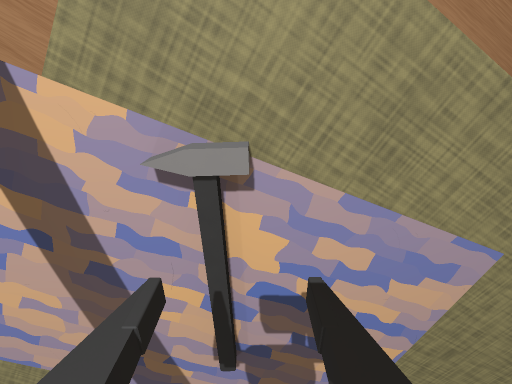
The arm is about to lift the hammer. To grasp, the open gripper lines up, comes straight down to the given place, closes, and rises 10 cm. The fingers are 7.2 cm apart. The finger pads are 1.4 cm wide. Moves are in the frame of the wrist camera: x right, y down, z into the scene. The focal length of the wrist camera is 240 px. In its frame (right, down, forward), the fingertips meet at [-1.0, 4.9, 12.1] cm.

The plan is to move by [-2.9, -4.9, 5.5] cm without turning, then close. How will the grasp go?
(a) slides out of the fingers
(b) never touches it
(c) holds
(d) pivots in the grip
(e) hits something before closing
b
